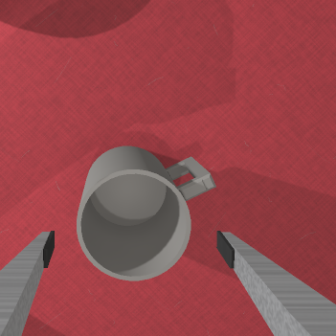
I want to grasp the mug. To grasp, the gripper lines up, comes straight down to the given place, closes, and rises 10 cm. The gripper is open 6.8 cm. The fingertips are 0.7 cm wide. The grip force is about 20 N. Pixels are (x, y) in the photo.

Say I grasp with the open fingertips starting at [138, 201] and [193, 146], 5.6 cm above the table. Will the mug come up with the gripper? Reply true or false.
true
